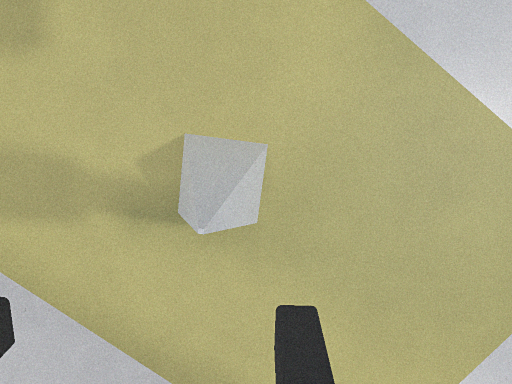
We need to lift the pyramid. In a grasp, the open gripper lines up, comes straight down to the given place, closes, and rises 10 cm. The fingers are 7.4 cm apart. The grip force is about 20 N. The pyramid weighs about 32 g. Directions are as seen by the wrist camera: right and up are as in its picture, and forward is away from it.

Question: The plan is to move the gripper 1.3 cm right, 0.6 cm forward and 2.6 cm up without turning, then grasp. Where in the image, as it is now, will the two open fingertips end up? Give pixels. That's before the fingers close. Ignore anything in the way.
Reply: [68, 225] and [316, 232]

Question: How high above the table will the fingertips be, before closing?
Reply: 7.4 cm

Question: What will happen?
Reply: The fingers miss it, and close on air.

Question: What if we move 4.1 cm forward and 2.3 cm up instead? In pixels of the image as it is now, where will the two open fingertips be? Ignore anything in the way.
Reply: [75, 225] and [270, 231]

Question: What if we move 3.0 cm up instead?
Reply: [15, 212] and [274, 219]
